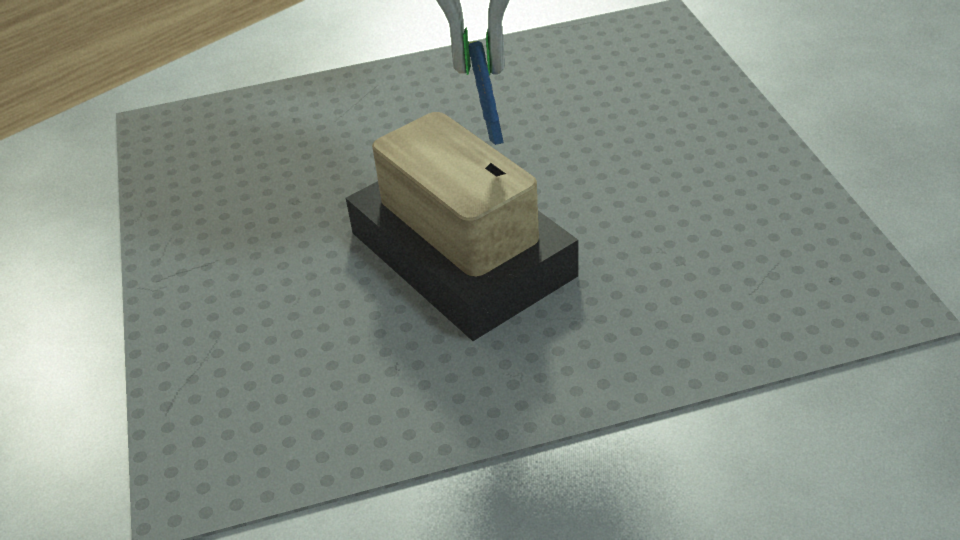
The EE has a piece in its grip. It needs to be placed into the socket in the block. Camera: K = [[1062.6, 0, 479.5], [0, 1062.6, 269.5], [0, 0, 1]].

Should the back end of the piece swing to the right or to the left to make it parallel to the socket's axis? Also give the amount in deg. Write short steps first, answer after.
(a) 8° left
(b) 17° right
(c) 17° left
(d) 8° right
Tip at (496, 141)
30 mm back along its center line: (477, 55)
If it were straight, that would be at (490, 65)
The difference has a component of 12.7 px to the left
At about 3.1 px/mm, that's 12.7 / 3.1 = 4.1 mm
Its back end leans asin(4.1 / 30) = 8° that way, so its tip points to the right
Final answer: d
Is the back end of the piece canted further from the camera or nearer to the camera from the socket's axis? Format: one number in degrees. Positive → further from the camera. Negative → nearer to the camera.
17
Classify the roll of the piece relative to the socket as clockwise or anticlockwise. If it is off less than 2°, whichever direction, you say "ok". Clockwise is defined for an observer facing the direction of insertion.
clockwise
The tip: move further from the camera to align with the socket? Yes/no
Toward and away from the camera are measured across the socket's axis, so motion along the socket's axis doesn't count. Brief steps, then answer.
Tip at (496, 141), socket at (494, 170)
Gap along the axis ≈ 9.1 mm
Pushed straight in, it lands at (497, 163)
Its miss has a component of 6.9 px further from the camera
Scale that way ≈ 1.79 px/mm
Offset = 6.9 / 1.79 = 3.9 mm
Final answer: no
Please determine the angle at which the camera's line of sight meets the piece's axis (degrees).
71°
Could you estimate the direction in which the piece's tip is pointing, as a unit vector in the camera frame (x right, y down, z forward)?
[0.21, 0.88, 0.43]
